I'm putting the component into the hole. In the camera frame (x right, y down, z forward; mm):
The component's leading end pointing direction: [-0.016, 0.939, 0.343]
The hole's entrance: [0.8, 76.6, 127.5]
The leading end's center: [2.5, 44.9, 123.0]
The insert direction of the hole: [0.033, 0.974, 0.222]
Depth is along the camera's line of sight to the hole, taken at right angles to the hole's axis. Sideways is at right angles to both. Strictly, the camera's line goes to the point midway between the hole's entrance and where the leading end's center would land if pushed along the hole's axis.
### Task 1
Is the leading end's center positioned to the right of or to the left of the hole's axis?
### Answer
right
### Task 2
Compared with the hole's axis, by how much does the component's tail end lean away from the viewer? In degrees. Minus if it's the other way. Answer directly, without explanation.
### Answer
-7
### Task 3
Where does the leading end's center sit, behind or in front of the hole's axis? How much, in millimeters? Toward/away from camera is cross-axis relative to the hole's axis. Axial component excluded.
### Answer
behind, 2.7 mm
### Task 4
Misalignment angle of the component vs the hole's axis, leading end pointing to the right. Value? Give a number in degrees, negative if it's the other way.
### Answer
-3
